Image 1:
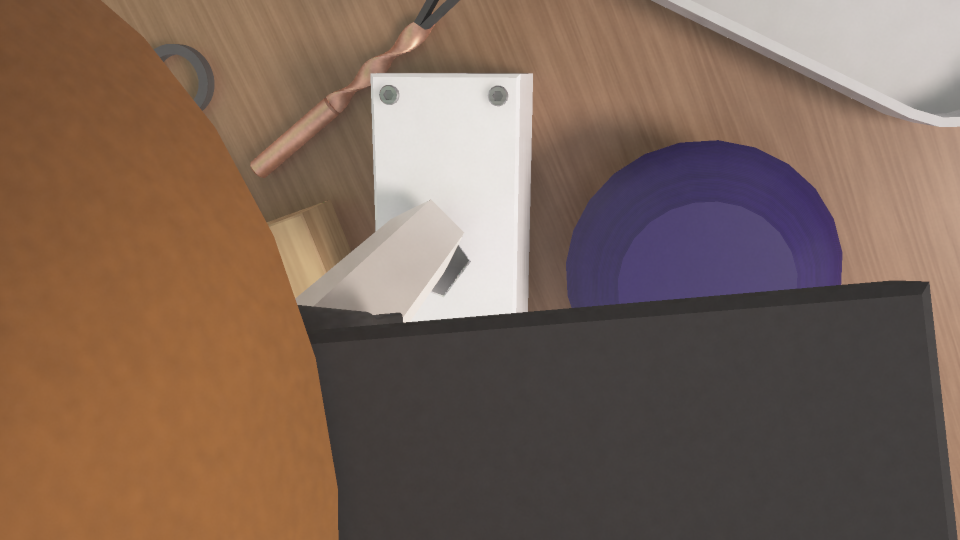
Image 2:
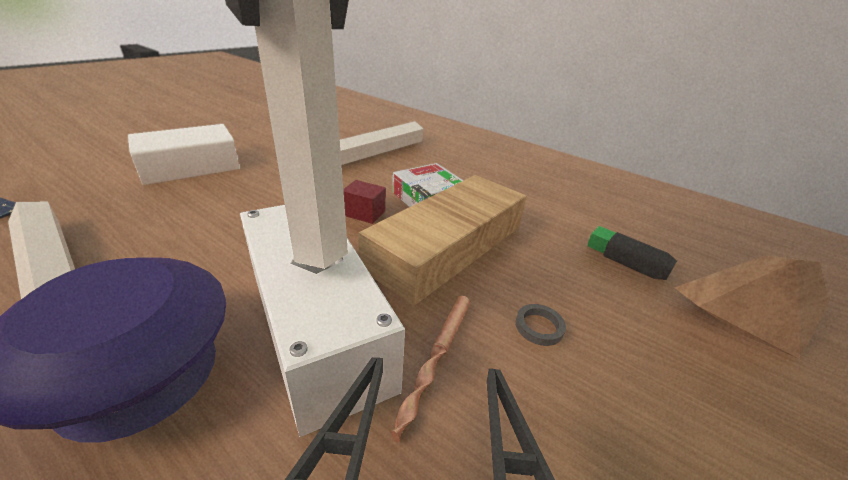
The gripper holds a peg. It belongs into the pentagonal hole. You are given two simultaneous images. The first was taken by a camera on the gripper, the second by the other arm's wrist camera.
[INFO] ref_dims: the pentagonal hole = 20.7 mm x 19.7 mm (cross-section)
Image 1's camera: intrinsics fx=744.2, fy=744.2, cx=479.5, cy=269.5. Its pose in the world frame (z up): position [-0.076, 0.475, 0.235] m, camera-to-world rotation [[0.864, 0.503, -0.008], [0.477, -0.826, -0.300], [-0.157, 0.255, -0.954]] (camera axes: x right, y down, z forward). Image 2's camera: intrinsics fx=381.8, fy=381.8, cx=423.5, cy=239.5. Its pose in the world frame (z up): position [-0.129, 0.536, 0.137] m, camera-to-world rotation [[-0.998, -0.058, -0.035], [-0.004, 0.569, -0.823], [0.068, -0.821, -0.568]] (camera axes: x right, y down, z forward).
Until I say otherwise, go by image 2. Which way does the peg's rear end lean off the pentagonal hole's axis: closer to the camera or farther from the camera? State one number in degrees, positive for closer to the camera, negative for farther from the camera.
-1.8
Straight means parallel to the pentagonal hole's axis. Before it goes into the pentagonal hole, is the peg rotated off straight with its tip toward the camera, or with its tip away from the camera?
It's rotated with its tip toward the camera.
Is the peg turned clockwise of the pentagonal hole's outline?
No.
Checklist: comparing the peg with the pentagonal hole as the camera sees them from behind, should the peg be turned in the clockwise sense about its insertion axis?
Yes
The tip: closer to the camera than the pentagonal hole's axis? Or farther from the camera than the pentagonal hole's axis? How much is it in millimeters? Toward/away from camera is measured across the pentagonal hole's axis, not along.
closer, 8 mm
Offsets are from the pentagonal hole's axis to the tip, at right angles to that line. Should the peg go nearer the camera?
No
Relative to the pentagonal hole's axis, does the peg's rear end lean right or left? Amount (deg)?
left, 0.6 deg
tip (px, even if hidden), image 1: (426, 237)
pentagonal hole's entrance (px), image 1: (431, 259)
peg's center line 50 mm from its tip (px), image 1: (371, 297)
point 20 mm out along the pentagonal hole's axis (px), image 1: (413, 279)
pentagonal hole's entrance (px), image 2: (317, 256)
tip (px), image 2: (320, 254)
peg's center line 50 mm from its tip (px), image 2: (305, 126)
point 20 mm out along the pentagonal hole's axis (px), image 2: (313, 215)
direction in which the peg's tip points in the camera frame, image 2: [-0.05, 0.84, 0.55]
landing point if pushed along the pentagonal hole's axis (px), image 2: (322, 268)
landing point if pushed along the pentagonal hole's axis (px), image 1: (432, 231)
